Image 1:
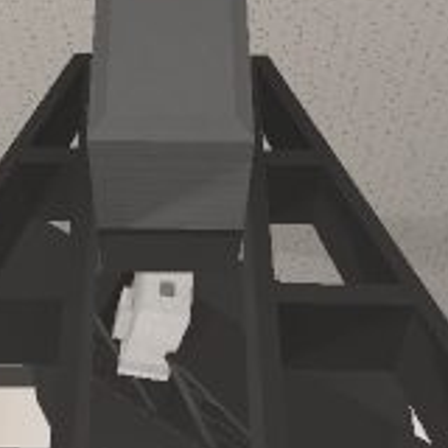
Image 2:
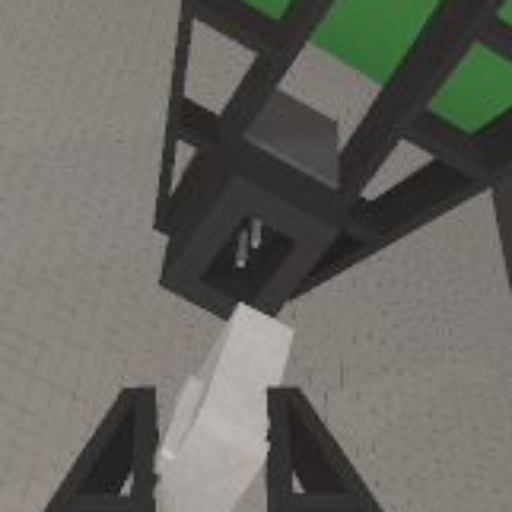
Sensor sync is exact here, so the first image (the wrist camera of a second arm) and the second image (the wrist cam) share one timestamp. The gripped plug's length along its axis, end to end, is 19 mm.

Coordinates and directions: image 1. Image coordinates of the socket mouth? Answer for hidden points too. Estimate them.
(170, 193)
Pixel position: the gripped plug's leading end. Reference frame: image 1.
(168, 275)
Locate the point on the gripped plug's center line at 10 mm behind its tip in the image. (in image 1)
(156, 306)
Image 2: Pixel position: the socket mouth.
(247, 261)
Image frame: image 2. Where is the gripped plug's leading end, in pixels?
(245, 349)
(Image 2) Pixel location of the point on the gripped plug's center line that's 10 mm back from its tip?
(224, 414)
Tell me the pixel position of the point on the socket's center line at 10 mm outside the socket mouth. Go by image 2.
(242, 318)
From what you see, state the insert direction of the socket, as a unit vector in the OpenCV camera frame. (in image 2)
[0.10, -0.53, 0.84]
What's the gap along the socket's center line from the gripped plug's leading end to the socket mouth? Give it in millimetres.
16.8 mm
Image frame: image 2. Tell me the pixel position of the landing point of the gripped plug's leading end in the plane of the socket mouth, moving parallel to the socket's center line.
(254, 250)
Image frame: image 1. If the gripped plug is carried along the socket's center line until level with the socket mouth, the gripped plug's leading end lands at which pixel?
(168, 208)
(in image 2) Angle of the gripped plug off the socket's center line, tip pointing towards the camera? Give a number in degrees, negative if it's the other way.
-3
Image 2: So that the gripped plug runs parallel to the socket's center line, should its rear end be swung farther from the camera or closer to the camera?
farther
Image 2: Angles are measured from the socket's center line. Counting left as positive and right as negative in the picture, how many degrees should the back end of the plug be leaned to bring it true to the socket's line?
-7°
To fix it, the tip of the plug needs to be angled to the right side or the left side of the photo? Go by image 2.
It needs to be angled to the left side.
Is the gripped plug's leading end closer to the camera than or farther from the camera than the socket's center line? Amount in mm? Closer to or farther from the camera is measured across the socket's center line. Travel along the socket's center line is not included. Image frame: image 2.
1.4 mm closer
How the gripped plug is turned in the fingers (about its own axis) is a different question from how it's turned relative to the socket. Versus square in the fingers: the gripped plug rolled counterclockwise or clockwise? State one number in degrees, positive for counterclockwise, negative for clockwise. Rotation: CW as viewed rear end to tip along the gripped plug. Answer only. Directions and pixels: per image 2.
-26
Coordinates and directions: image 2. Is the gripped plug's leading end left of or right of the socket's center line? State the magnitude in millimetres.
0.6 mm right
